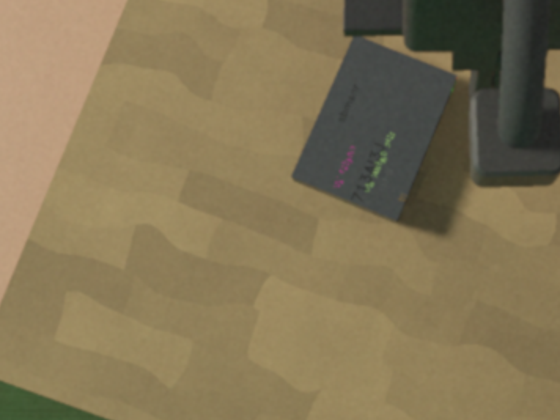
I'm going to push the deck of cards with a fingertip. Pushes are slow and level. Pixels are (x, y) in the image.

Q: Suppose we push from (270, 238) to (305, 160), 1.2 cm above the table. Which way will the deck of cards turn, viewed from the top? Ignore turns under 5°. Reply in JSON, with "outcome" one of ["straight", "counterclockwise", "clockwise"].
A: {"outcome": "clockwise"}

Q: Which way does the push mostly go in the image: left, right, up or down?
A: up
